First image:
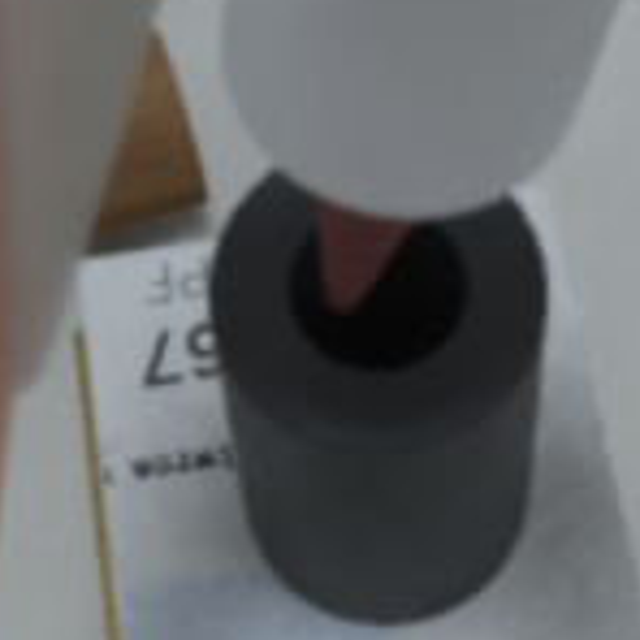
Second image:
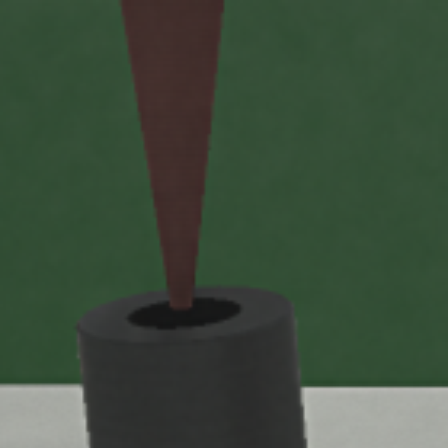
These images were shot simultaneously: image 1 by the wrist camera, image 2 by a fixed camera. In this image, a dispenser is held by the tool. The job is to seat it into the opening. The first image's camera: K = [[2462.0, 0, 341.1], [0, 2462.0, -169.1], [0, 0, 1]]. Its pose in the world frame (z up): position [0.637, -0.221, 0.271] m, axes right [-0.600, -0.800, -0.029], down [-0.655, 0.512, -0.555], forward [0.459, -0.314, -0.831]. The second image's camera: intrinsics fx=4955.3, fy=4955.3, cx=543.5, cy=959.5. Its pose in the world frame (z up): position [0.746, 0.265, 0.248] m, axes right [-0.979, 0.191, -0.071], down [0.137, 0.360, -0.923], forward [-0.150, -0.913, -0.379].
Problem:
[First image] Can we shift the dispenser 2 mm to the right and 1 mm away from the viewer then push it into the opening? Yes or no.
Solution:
No. Tilt the dispenser's top 7 degrees to the left, pivoting on its tip. Then make that move, and slide it straight in.
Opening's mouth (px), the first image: (377, 286)
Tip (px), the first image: (343, 293)
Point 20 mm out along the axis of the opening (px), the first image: (372, 157)
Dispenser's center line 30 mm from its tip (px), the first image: (392, 93)
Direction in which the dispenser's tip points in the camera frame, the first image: [-0.09, 0.55, 0.83]
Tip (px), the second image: (181, 306)
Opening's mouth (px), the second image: (184, 313)
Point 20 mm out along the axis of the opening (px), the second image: (166, 132)
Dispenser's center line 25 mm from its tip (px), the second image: (174, 73)
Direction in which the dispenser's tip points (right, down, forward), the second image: [0.01, 0.96, 0.28]
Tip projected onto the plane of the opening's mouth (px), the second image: (182, 319)
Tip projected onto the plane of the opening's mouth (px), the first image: (344, 301)
